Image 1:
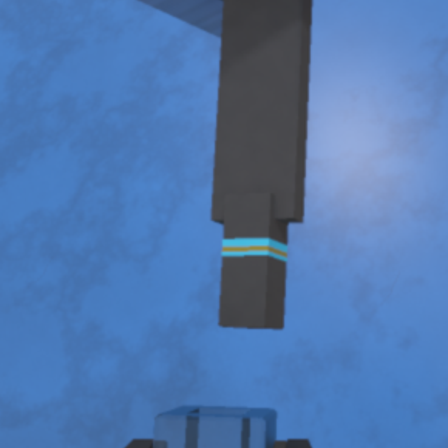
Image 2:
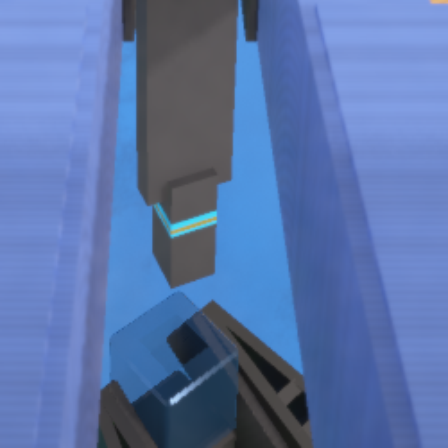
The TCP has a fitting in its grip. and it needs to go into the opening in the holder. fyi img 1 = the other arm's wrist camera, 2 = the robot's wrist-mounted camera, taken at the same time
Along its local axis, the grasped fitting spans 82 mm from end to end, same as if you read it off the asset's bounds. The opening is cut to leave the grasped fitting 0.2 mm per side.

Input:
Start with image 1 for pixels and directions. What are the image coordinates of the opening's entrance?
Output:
(219, 411)

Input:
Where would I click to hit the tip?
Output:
(251, 328)

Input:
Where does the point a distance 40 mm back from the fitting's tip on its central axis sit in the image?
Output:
(266, 26)

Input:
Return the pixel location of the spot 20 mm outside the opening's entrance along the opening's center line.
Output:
(227, 248)

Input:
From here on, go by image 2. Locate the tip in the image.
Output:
(183, 264)

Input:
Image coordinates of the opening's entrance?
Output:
(173, 343)

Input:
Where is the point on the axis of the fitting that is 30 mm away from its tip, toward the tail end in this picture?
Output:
(186, 77)

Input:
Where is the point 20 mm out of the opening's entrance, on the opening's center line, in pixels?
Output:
(174, 228)

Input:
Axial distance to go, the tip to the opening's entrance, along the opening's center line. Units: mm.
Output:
10.2 mm

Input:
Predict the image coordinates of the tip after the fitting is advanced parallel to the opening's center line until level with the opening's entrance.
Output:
(182, 320)

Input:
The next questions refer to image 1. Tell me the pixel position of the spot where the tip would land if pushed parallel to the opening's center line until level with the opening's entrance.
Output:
(248, 410)

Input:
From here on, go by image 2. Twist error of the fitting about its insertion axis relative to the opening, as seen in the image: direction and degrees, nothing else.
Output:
clockwise 16°

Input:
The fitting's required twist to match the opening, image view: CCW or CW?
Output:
CCW

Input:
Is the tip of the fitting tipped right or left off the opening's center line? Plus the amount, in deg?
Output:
0°

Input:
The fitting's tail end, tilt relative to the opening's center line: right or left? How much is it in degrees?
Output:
0°

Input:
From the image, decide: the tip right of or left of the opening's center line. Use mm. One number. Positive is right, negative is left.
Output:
1.2

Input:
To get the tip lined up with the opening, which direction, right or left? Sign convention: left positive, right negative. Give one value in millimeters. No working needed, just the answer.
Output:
1.2

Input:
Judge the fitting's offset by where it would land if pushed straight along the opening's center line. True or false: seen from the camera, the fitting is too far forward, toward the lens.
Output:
False

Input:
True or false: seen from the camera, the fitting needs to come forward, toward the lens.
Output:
True
